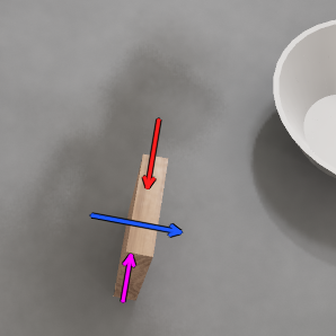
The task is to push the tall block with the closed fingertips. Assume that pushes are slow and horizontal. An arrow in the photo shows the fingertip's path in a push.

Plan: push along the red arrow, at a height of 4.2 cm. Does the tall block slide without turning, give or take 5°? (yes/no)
yes
